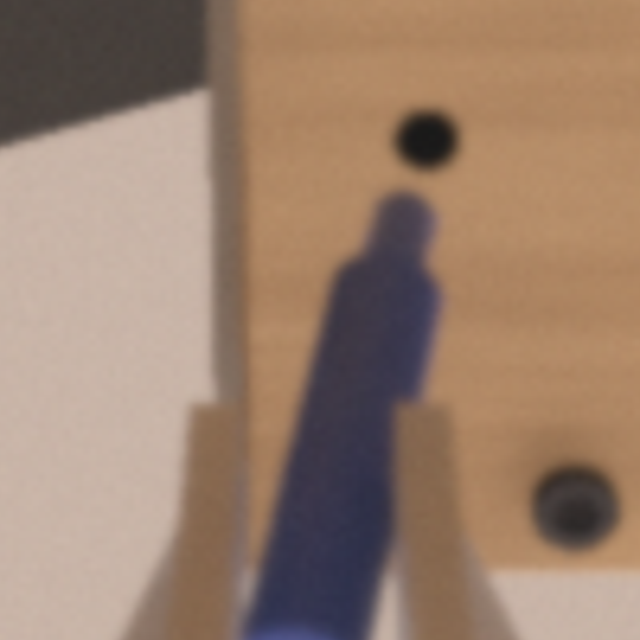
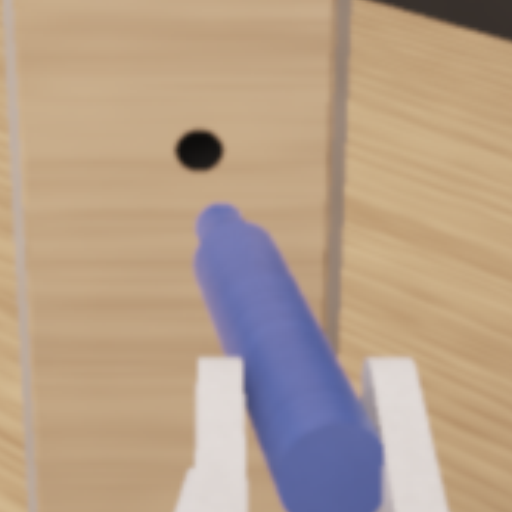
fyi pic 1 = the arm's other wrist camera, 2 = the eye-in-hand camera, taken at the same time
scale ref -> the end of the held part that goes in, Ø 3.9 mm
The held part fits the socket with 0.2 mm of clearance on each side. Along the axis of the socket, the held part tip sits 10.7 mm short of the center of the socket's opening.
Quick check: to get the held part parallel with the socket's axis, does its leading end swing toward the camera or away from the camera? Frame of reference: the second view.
Toward
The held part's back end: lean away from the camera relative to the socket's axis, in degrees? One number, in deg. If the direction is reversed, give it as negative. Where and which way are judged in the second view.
-11
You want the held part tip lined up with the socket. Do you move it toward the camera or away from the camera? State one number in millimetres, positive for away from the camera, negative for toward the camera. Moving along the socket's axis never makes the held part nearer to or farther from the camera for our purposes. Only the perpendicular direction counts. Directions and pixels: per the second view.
0
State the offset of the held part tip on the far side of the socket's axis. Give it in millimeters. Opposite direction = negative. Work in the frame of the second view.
0
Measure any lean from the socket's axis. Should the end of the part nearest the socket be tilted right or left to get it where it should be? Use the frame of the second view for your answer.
right
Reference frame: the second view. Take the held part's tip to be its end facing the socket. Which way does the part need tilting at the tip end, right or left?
Right
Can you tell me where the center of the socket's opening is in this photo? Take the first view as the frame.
[426, 140]
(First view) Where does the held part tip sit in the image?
[405, 211]
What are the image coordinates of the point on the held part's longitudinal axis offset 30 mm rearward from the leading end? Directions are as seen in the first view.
[323, 563]
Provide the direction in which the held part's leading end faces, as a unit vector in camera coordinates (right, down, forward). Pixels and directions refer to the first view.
[0.16, -0.60, 0.79]
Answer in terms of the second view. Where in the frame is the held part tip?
[218, 222]
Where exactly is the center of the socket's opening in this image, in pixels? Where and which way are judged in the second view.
[199, 150]
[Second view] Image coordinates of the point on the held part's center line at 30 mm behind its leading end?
[301, 405]
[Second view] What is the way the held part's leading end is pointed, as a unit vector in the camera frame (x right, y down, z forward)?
[-0.16, -0.16, 0.97]
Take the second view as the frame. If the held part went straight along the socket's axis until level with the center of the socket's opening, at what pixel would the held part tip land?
[217, 153]
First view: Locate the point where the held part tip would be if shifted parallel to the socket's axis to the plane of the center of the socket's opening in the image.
[401, 136]
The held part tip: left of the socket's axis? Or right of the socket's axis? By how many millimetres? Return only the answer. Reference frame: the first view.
Left, 1 mm
